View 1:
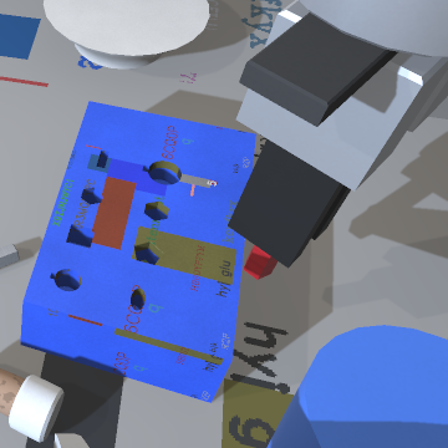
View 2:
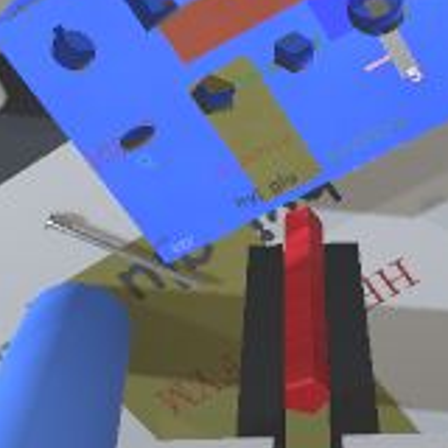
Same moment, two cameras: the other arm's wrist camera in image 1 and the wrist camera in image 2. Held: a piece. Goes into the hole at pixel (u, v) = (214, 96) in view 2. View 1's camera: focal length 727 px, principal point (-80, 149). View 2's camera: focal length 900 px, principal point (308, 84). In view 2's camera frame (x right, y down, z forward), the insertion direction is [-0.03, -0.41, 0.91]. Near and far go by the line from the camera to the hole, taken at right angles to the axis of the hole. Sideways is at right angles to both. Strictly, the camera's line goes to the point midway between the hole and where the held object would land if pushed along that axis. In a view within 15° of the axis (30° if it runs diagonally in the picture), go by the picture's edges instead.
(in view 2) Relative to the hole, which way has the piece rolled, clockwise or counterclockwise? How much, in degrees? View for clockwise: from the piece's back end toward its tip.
Clockwise, 29 degrees
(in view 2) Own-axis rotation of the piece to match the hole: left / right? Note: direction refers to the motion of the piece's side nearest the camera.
Left
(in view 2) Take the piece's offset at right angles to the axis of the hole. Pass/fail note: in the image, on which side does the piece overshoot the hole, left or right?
Right
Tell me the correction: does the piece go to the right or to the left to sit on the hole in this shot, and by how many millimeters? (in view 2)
To the left, 19 millimeters
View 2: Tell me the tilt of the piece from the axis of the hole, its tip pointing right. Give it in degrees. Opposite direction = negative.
0
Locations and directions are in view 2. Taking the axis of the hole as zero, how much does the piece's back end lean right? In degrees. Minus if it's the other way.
0
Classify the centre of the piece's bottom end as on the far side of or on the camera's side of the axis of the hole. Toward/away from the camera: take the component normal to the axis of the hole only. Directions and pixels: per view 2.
Far side
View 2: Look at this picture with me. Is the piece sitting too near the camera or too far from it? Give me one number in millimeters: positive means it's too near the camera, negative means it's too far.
-26 mm
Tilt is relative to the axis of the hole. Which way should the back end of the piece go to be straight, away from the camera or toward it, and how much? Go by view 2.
Toward the camera, 2 degrees.
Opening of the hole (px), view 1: (147, 252)
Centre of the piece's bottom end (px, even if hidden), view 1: (256, 269)
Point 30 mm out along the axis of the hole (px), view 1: (163, 195)
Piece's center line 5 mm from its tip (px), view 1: (260, 260)
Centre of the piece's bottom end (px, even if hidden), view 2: (301, 221)
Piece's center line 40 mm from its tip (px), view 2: (304, 356)
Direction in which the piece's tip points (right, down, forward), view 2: [-0.02, -0.44, 0.90]
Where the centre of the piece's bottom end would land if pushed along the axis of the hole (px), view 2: (301, 211)
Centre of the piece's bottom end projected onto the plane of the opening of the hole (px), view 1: (253, 275)
